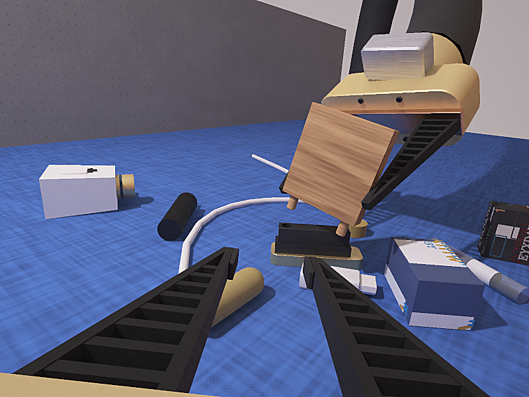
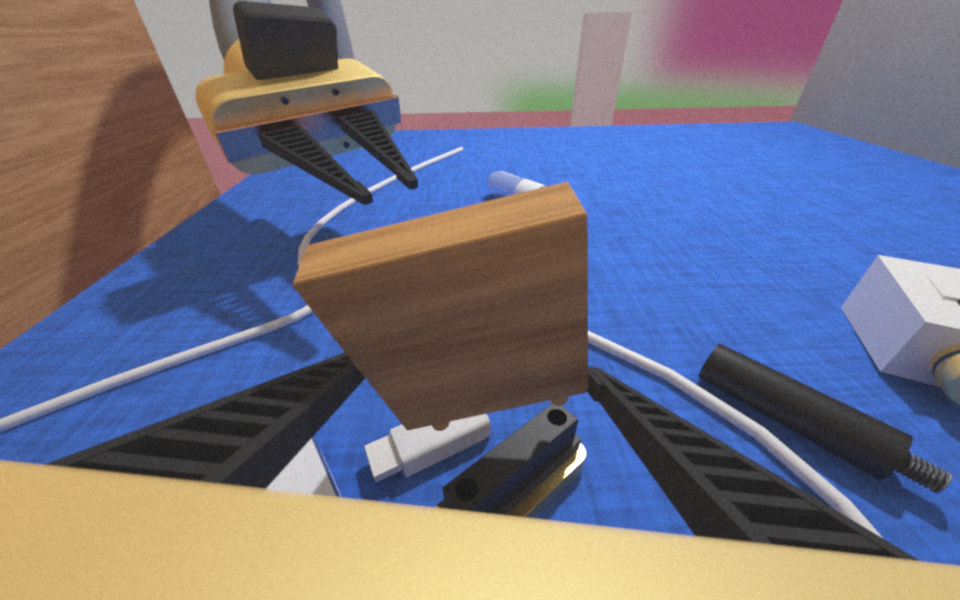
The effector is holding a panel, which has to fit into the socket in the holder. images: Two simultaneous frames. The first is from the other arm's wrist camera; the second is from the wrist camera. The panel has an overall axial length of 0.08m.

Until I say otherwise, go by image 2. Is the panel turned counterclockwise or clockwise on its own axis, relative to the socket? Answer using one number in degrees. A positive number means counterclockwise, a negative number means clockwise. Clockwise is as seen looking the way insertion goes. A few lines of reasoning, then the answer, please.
Across its tip, its midline runs from (432, 424) to (567, 396)
Matched to the socket, that would run from (445, 460) to (547, 367)
So it's rolled about 33° clockwise
So: -33

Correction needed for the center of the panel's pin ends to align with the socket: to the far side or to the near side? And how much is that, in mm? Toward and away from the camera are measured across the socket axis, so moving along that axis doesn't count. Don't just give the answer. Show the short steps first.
Image 2: tip at (499, 410), socket at (515, 450)
Image 1: tip at (314, 221), socket at (314, 227)
Let g be the gap along the axis, d the offset away from image 2's camera, and s the offset to the right in image 2
s ≈ -6.4 mm
In image 2 it looks 12.6 mm out along the axis: 0.52 g + 0.85 d + 0.04 s = 12.6
In image 1 it looks 4.6 mm out along the axis: 0.92 g - 0.31 d + 0.23 s = 4.6
Solving: g = 9.7 mm, d = 9.2 mm
So: 9.2 mm to the near side

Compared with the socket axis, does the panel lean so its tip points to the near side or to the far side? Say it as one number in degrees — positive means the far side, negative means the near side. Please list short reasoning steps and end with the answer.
Tip at (499, 410)
50 mm back along its center line: (468, 322)
If it were straight, that would be at (502, 300)
The difference has a component of 19.6 px to the near side
At about 2.27 px/mm, that's 19.6 / 2.27 = 8.6 mm
Its top leans asin(8.6 / 50) = 10° that way, so its tip points to the far side
So: 10

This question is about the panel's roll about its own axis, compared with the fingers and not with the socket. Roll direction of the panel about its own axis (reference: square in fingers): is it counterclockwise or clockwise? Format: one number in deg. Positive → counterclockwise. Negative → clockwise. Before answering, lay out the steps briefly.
Across its tip, its midline runs from (432, 424) to (567, 396)
Square in the fingers, that would run from (433, 412) to (570, 408)
So it's rolled about 11° counterclockwise
So: 11

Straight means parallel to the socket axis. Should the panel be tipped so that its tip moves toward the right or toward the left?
Its tip should move toward the left.
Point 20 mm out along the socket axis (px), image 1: (316, 203)
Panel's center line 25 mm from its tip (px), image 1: (326, 190)
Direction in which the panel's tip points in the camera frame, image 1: [-0.30, 0.90, 0.31]
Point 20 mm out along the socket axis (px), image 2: (518, 415)
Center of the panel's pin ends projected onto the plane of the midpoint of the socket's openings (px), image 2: (499, 426)
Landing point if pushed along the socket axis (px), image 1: (313, 232)

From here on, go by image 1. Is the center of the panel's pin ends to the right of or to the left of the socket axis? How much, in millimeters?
0.3 mm left
